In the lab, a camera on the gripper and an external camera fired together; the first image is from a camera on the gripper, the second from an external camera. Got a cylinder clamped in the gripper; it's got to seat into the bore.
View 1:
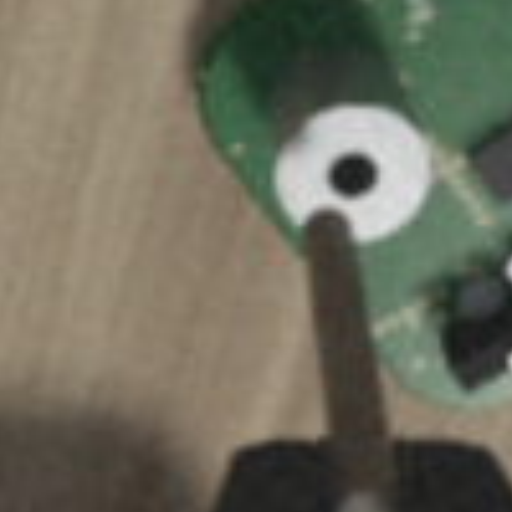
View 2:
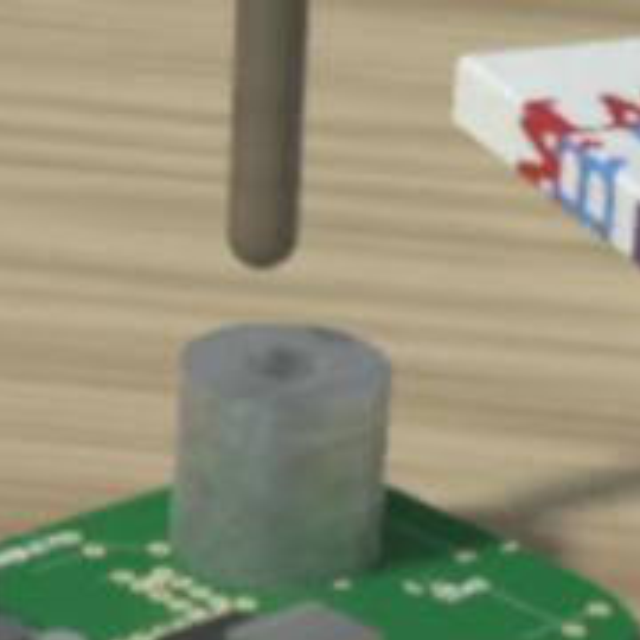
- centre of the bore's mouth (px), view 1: [353, 175]
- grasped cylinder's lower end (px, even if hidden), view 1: [325, 219]
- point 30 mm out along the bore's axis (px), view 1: [391, 339]
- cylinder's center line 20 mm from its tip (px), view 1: [343, 332]
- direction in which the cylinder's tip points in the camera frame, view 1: [0.00, -0.53, 0.85]
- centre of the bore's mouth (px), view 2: [285, 363]
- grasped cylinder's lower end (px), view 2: [261, 267]
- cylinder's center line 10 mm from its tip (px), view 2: [267, 131]
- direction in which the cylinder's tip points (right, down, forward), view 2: [-0.04, 0.89, 0.45]
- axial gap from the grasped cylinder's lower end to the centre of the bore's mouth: 5.9 mm
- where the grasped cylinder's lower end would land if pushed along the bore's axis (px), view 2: [256, 345]
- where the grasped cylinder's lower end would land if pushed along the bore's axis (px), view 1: [319, 190]

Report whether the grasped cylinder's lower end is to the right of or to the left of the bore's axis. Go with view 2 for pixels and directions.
left

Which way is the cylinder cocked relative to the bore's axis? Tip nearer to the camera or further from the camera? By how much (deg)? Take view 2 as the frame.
1.1° nearer

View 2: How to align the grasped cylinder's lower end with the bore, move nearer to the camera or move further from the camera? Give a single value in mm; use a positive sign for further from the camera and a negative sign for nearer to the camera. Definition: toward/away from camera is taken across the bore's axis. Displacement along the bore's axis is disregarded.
-2.9

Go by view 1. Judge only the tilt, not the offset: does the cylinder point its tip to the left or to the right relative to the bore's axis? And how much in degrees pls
1.3° right
